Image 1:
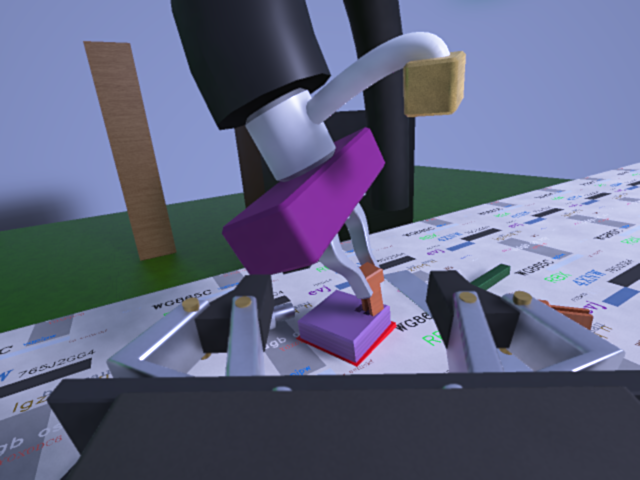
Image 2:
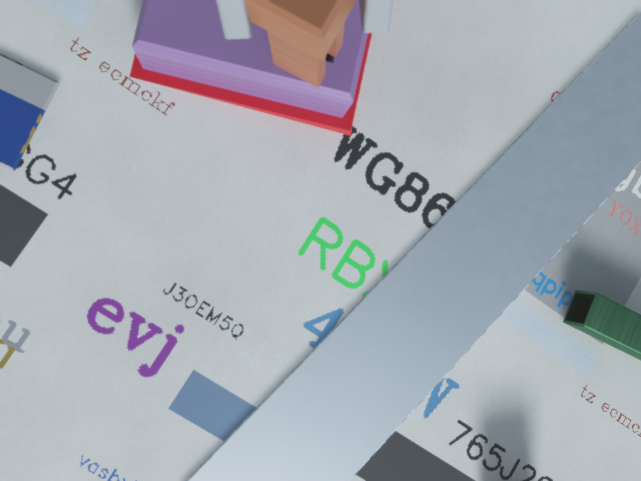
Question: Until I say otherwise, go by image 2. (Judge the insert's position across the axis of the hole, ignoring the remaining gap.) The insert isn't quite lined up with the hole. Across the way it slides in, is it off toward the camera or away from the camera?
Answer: toward
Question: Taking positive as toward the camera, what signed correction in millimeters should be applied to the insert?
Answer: -6.4 mm
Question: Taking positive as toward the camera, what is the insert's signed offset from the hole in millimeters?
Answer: +6.4 mm
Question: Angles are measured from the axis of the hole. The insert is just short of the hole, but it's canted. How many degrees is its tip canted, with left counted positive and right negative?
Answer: -7°
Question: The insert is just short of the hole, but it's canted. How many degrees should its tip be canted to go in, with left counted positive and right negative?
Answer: +7°
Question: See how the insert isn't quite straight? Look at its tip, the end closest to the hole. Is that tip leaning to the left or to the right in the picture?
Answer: Right
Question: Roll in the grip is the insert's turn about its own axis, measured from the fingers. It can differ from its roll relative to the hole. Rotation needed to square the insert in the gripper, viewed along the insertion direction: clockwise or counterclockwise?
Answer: Counterclockwise
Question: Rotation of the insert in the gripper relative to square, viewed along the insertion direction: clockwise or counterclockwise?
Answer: Clockwise
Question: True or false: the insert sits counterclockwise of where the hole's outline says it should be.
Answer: False.
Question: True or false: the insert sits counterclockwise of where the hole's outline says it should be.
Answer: False.
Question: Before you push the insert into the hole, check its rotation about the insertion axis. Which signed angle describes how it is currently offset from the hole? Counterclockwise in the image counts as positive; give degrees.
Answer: -17°
